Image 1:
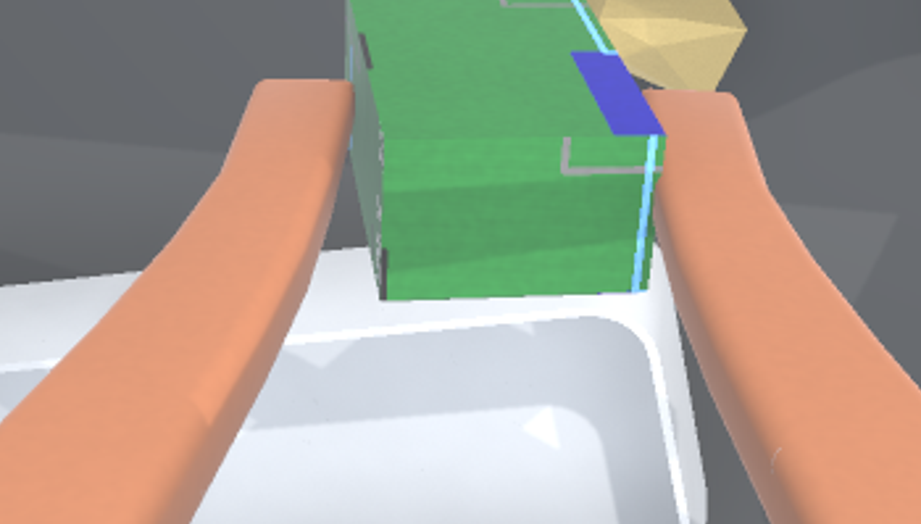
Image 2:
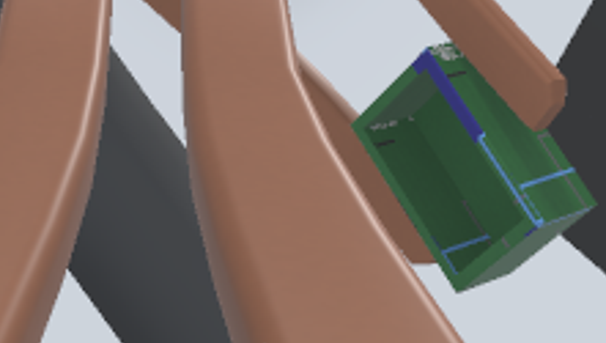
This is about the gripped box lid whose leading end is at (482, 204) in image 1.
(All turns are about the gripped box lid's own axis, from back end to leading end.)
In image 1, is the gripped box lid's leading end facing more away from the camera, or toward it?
away

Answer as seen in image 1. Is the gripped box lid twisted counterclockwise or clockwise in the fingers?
counterclockwise
